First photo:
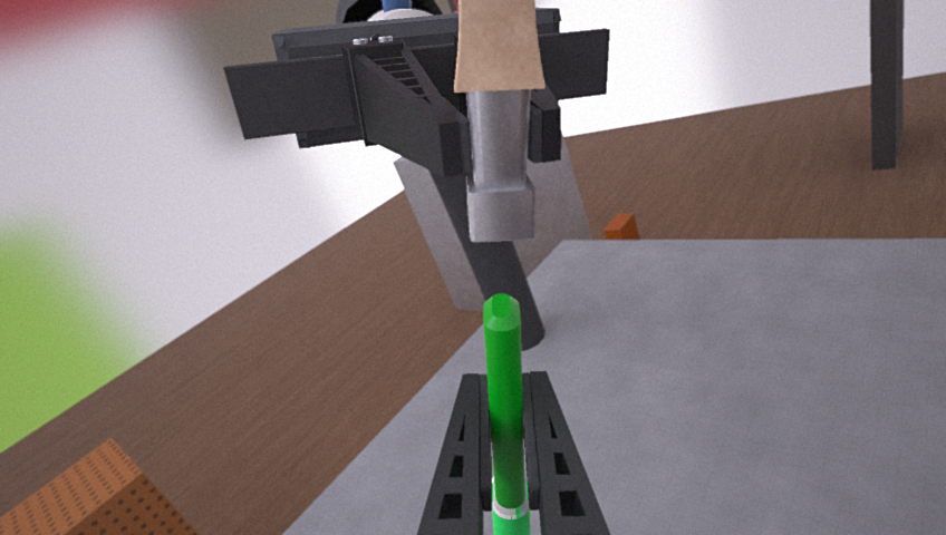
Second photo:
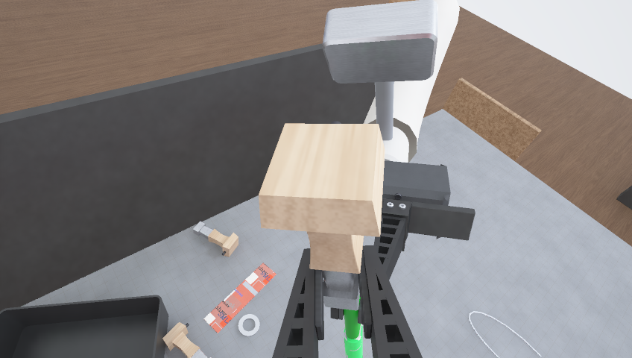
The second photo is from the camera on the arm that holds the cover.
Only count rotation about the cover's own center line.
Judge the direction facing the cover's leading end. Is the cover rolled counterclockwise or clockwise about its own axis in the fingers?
Counterclockwise
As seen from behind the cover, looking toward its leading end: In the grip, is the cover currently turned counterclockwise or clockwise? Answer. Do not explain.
Clockwise
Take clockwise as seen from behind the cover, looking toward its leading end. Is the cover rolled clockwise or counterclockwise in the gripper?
Clockwise
